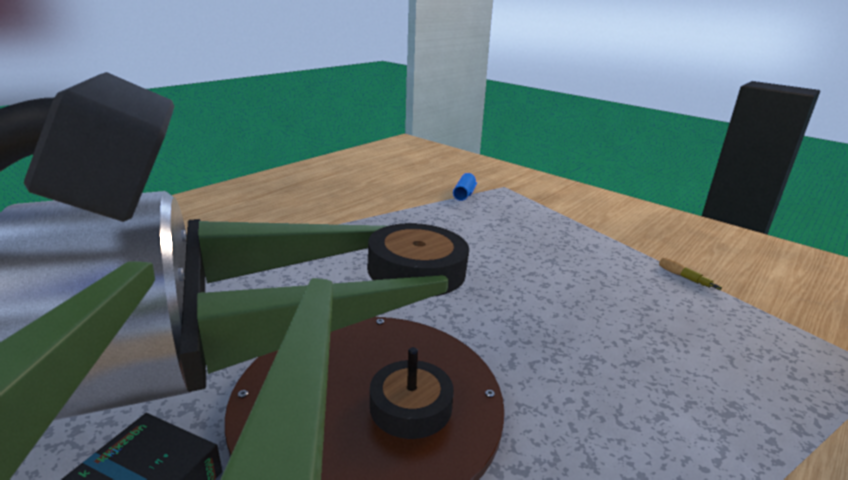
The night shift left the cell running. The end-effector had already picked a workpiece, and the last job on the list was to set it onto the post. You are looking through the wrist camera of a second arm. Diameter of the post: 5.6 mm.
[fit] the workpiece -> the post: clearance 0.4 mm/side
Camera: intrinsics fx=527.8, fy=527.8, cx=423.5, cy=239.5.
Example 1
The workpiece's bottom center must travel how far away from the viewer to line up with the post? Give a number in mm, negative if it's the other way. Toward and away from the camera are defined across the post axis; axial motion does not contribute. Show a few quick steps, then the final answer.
Bottom at x=416, y=272, post at x=413, y=349
Gap along the axis ≈ 54.0 mm
Pushed straight on, it lands at x=413, y=359
Its miss has a component of 10.4 px toward the viewer
Scale that way ≈ 1.19 px/mm
Offset = 10.4 / 1.19 = 8.7 mm
Final answer: 8.7

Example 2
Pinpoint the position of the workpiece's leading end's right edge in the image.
x=465, y=276

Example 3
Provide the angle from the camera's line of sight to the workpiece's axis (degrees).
61

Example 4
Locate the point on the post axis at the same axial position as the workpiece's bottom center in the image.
x=416, y=263

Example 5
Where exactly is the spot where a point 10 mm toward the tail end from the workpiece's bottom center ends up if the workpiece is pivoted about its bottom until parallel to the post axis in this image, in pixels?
x=417, y=253
